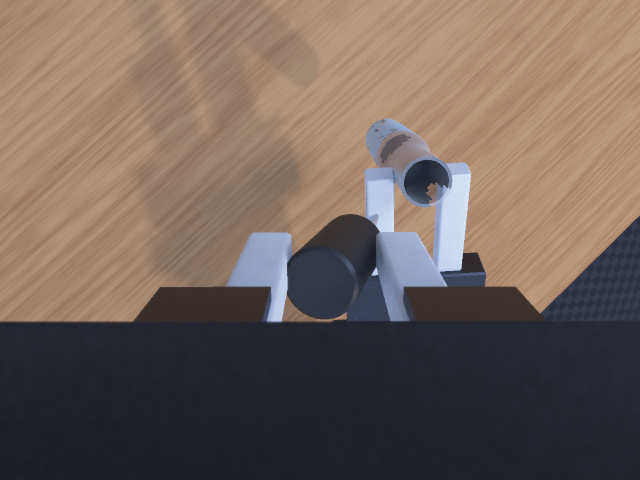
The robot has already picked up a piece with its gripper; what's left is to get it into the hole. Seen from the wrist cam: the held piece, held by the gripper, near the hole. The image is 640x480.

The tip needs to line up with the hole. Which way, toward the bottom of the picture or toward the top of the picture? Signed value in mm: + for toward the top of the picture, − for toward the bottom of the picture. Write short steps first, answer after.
Tip at (375, 216), hole at (426, 182)
Gap along the axis ≈ 11.4 mm
Pushed straight in, it lands at (373, 209)
Its miss has a component of 27.9 px toward the bottom of the picture
Scale that way ≈ 2.47 px/mm
Offset = 27.9 / 2.47 = 11.3 mm
=> 11.3
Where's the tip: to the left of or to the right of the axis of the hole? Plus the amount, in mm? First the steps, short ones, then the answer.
Tip at (375, 216), hole at (426, 182)
Gap along the axis ≈ 11.4 mm
Pushed straight in, it lands at (373, 209)
Its miss has a component of 51.8 px left
Scale that way ≈ 2.52 px/mm
Offset = 51.8 / 2.52 = 20.6 mm
=> 20.6 mm left
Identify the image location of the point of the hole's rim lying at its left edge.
(404, 182)
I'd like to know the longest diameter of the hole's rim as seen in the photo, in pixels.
46
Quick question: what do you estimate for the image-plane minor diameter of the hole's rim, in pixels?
43
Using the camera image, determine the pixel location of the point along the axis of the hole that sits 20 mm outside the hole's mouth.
(435, 191)
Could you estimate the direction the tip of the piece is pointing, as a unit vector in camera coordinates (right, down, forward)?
[0.28, -0.26, 0.92]
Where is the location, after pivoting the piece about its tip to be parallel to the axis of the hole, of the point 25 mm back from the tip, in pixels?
(382, 233)
